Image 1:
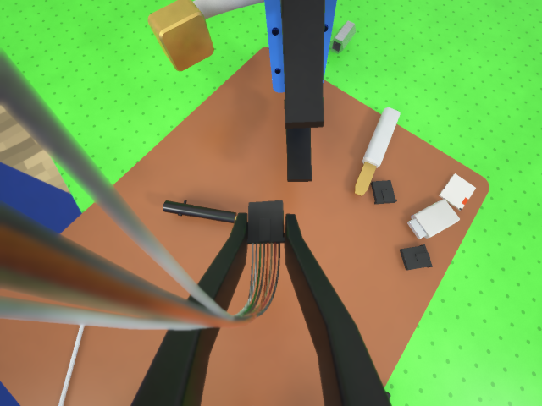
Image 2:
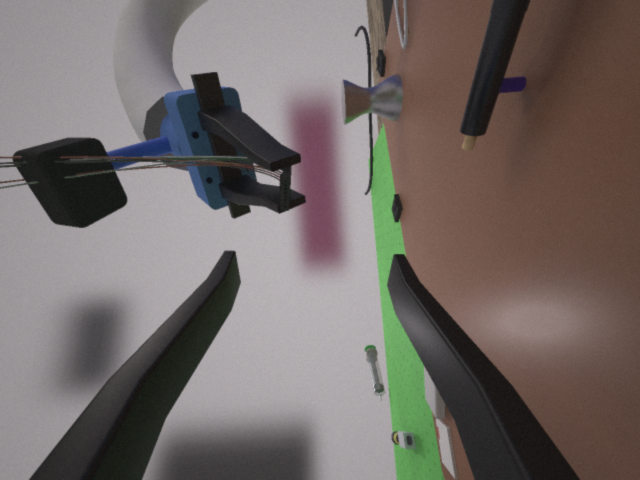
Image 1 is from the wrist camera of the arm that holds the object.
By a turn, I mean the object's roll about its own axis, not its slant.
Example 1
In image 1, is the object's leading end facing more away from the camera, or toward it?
away

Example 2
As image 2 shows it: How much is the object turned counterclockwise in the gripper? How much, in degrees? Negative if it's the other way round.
-10

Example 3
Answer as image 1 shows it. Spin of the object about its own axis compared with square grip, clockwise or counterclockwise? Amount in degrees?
10° counterclockwise
